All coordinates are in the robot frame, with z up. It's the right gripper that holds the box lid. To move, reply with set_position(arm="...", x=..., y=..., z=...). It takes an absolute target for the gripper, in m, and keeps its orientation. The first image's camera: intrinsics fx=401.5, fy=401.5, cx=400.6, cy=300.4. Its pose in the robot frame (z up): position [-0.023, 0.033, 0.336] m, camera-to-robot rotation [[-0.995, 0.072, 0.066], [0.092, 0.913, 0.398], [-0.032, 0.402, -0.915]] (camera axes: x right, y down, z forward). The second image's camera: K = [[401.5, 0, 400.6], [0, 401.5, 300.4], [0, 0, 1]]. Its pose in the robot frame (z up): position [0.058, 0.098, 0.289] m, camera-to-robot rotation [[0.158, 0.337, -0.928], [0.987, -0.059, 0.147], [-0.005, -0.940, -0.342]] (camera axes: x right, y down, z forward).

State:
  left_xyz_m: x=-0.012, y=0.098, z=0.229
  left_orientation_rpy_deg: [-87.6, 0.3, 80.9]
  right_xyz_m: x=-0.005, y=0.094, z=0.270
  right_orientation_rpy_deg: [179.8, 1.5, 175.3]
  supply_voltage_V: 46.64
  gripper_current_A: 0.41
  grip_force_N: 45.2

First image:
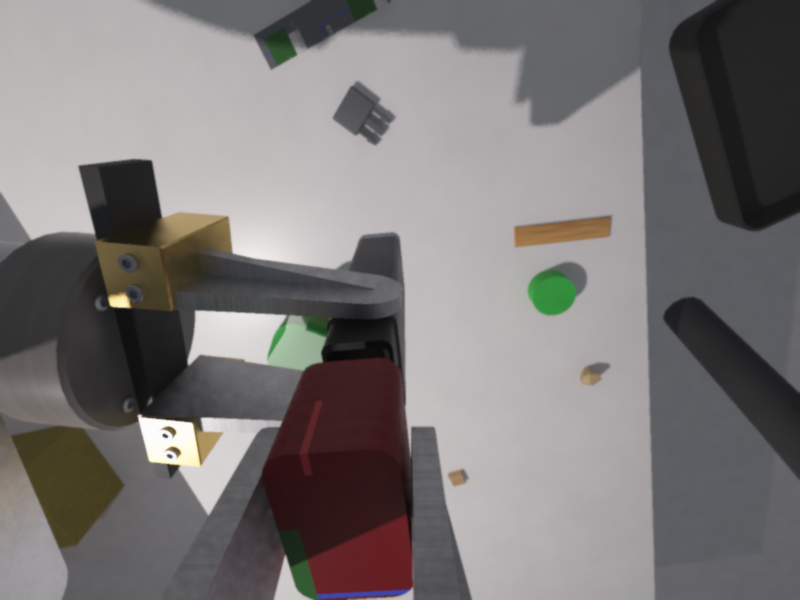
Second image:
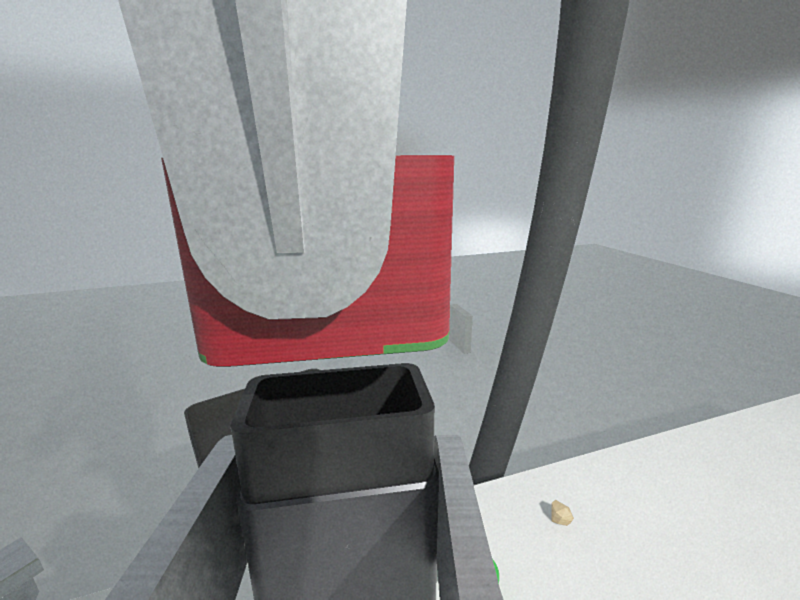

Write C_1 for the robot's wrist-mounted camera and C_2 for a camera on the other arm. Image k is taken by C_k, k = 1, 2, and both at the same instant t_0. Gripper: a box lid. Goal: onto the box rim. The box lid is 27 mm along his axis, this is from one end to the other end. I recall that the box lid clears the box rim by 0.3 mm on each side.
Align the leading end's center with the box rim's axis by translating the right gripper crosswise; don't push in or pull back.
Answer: set_position(arm="right", x=-0.005, y=0.094, z=0.270)
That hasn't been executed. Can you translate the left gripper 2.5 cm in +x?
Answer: set_position(arm="left", x=0.013, y=0.098, z=0.229)
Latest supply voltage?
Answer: 46.64 V
